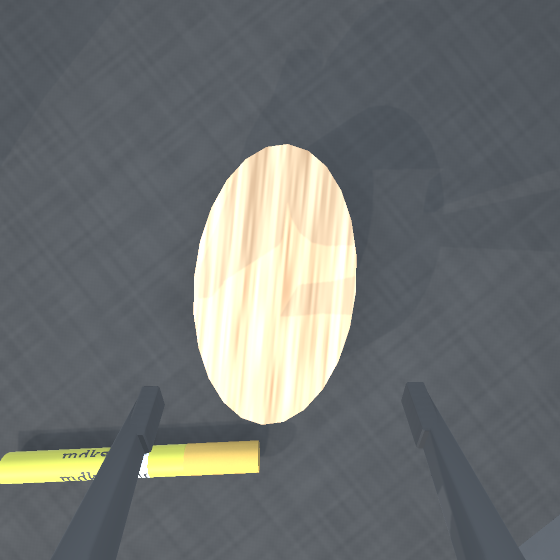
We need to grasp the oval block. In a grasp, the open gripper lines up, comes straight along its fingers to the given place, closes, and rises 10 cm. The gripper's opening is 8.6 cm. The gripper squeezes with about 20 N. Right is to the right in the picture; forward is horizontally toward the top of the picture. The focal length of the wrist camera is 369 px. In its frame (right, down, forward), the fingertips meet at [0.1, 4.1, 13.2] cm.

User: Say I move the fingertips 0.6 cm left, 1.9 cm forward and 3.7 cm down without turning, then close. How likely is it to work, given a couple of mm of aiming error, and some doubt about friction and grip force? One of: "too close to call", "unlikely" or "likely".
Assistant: too close to call

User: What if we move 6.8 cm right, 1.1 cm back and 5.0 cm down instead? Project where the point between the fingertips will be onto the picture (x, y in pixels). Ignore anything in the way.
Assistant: [419, 383]

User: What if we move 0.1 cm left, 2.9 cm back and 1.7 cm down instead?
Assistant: [279, 451]

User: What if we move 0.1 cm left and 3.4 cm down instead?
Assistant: [279, 369]

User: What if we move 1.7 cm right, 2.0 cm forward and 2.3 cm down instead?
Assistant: [322, 328]
